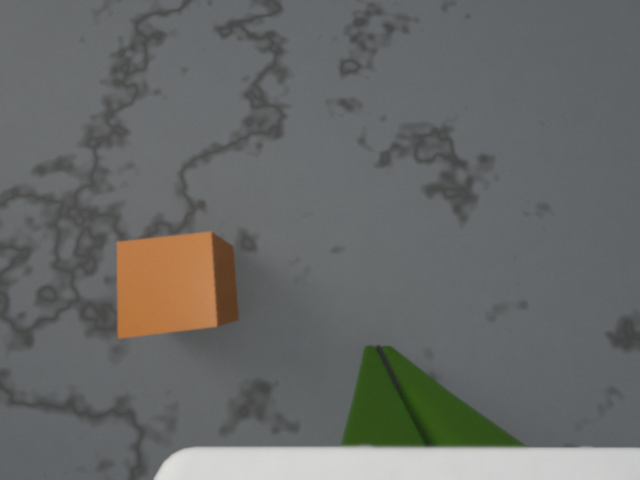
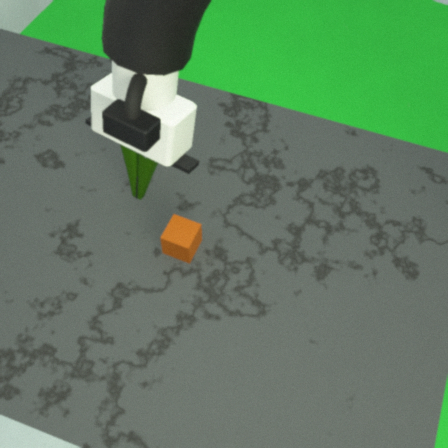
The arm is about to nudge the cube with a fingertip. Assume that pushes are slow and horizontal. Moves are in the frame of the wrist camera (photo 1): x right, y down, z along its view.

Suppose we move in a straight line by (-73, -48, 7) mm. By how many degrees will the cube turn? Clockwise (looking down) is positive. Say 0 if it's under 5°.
-28

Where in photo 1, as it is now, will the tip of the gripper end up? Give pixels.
(194, 229)

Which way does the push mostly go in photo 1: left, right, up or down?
left

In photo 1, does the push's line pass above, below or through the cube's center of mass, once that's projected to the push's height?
Above it
